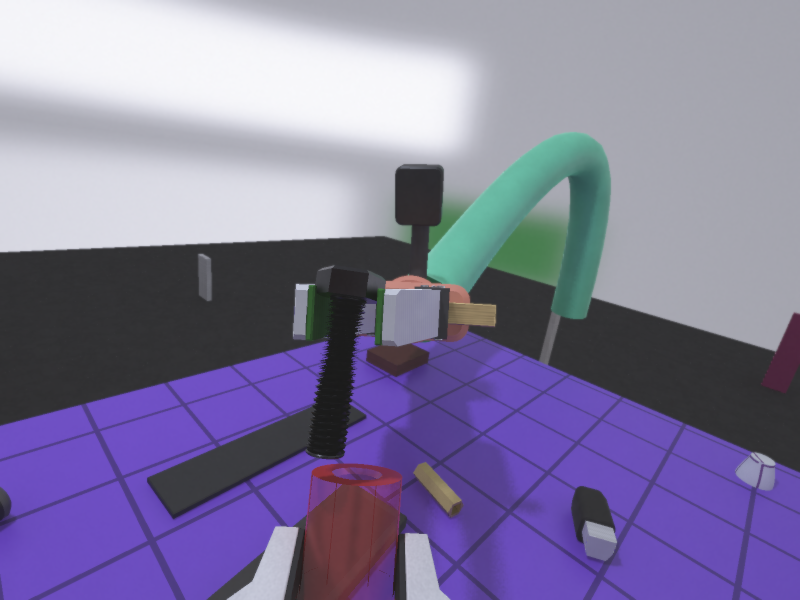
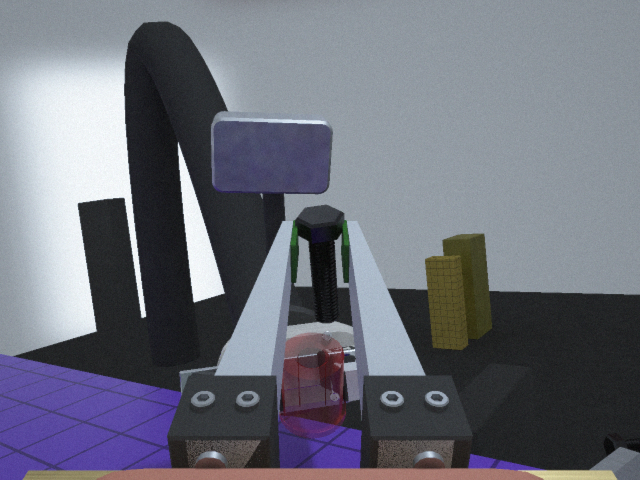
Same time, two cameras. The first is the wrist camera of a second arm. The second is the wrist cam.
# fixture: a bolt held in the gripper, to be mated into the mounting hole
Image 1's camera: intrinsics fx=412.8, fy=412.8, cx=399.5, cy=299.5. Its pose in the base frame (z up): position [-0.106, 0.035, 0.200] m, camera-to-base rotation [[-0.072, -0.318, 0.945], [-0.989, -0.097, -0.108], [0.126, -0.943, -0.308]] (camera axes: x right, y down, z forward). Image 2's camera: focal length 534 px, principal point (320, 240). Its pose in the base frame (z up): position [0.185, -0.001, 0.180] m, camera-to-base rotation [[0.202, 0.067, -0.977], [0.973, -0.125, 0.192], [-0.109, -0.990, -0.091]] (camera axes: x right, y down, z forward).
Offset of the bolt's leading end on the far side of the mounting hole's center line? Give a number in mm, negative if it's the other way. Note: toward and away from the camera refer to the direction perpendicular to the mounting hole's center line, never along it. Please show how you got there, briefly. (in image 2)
Image 2: tip at (326, 316), mounting hole at (311, 354)
Image 1: tip at (324, 454), mounting hole at (357, 473)
Let g be the gap along the axis, d the offset away from image 2's camera, and s the offset to the right in image 2
s ≈ 5.9 mm
In image 2 it looks 14.8 mm out along the axis: 0.71 g + 0.71 d - 0.01 s = 14.8
In image 1 it looks 4.0 mm out along the axis: 0.98 g - 0.22 d + 0.04 s = 4.0
Solving: g = 7.0 mm, d = 14.0 mm
=> +14.0
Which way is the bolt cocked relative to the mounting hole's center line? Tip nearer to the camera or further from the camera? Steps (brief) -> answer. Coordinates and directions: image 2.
If it were straight, the bolt would be seen about 49° from end-on
It's seen about 52° from end-on
Its tail end leans 52 - 49 = 3° further from the camera, so its tip points nearer to the camera
=> Nearer
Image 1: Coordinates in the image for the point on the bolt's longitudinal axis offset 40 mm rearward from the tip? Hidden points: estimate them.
(349, 294)
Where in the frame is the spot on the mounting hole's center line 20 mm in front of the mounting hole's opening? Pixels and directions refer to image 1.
(364, 399)
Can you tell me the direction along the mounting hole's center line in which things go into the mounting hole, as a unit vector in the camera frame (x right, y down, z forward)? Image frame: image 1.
[-0.08, 0.98, -0.18]
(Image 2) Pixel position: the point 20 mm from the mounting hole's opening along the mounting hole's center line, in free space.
(311, 315)
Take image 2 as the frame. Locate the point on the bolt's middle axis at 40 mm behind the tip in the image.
(320, 228)
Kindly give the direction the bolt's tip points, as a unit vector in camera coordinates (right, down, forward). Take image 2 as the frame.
[0.06, 0.86, 0.50]
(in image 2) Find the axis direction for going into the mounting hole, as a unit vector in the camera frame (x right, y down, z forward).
[0.00, 0.84, 0.54]
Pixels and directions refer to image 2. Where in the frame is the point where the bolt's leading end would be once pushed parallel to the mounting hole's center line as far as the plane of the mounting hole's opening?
(326, 329)
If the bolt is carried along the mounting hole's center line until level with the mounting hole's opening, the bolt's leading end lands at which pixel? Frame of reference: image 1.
(321, 483)
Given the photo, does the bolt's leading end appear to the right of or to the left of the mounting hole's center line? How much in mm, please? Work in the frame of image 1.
Left, 8.9 mm
